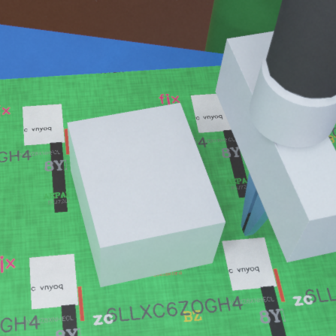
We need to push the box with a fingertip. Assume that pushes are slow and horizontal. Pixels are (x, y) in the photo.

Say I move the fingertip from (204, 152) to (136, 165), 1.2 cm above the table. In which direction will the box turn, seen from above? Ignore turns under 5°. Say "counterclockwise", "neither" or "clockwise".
counterclockwise
